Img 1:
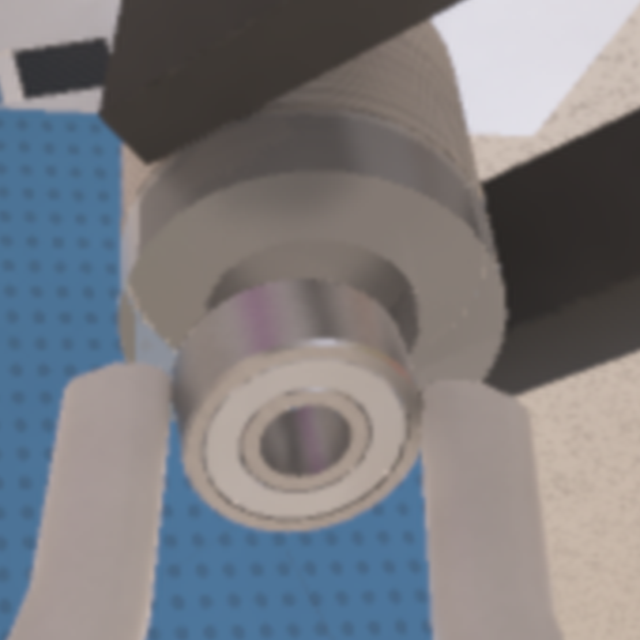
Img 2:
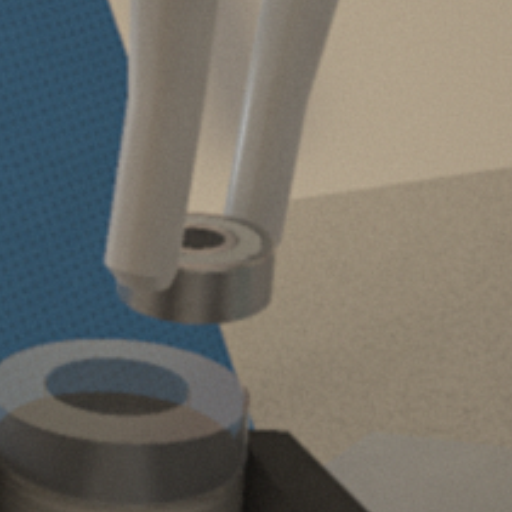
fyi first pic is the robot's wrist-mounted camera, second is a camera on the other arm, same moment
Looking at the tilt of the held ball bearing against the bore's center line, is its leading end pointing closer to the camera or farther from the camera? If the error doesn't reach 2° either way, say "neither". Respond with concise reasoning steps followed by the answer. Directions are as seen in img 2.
Leading end at [193, 289]
10 mm back along its center line: [196, 202]
If it were straight, that would be at [198, 199]
The difference has a component of 2.8 px closer to the camera
At about 2.03 px/mm, that's 2.8 / 2.03 = 1.4 mm
Its tail end leans asin(1.4 / 10) = 8° that way, so its leading end points farther from the camera
So: Farther

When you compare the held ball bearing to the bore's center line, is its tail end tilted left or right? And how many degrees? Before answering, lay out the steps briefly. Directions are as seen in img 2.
Leading end at [193, 289]
10 mm back along its center line: [196, 202]
If it were straight, that would be at [198, 199]
The difference has a component of 1.9 px left
At about 9.82 px/mm, that's 1.9 / 9.82 = 0.2 mm
Its tail end leans asin(0.2 / 10) = 1° that way, so its leading end points right
So: Left, 1°

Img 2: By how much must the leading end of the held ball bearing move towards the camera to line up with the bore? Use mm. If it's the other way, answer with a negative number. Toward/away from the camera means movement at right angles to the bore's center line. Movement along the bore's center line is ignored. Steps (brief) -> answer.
Img 2: leading end at [193, 289], bore at [116, 384]
Img 1: leading end at [288, 374], bore at [311, 322]
Let g be the gap along the axis, d the offset away from img 2's camera, and s the offset to the right in img 2
s ≈ 7.8 mm
In img 2 it looks 10.7 mm out along the axis: 0.92 g + 0.39 d - 0.01 s = 10.7
In img 1 it looks -1.9 mm across the axis (right is positive): -0.91 d - 0.42 s = -1.9
Solving: g = 12.4 mm, d = -1.5 mm
So: -1.5

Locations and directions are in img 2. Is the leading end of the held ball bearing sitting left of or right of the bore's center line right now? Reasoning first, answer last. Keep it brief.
Leading end at [193, 289], bore at [116, 384]
Gap along the axis ≈ 12.3 mm
Pushed straight in, it lands at [186, 395]
Its miss has a component of 70.3 px right
Scale that way ≈ 9.05 px/mm
Offset = 70.3 / 9.05 = 7.8 mm
So: Right

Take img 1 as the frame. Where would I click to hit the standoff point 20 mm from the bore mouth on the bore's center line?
[333, 545]

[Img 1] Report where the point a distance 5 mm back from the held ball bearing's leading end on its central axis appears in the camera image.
[302, 429]

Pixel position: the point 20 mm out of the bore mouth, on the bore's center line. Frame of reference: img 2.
[123, 214]

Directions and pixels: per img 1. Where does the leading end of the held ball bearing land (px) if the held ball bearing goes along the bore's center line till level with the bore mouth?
[278, 247]

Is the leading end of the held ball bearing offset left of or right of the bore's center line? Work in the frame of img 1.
Left
